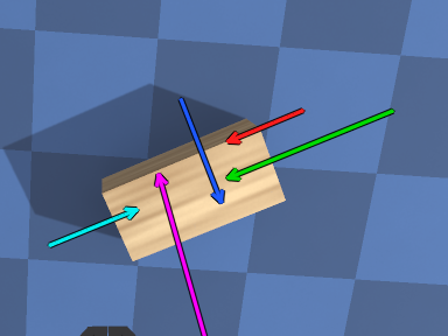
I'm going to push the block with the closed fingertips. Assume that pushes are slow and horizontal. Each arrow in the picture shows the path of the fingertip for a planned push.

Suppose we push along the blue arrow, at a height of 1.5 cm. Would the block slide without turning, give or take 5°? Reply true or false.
false
